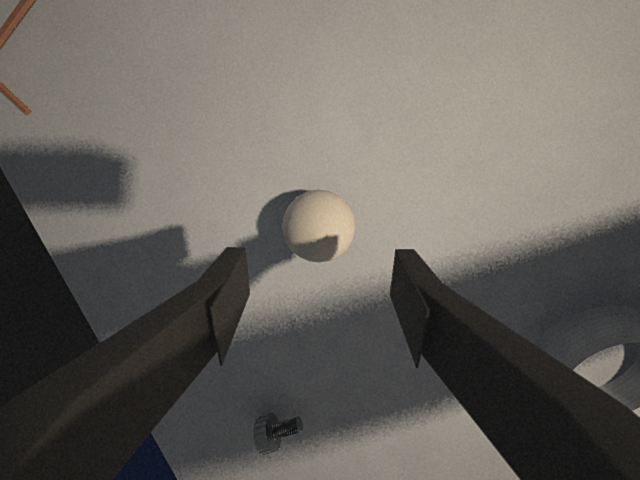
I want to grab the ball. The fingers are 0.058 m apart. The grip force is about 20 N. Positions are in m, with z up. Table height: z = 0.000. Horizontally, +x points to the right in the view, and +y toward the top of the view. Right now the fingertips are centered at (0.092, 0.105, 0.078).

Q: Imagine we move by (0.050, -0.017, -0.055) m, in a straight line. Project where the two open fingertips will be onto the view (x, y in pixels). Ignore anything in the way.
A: (356, 250) and (454, 251)

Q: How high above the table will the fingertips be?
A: 0.022 m

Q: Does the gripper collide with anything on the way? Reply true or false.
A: true
